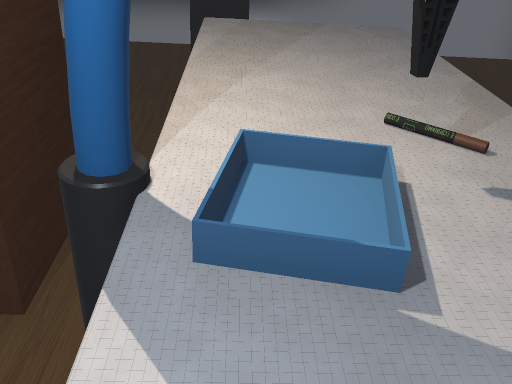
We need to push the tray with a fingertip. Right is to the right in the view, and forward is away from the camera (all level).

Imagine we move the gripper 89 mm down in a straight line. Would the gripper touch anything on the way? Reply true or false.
false
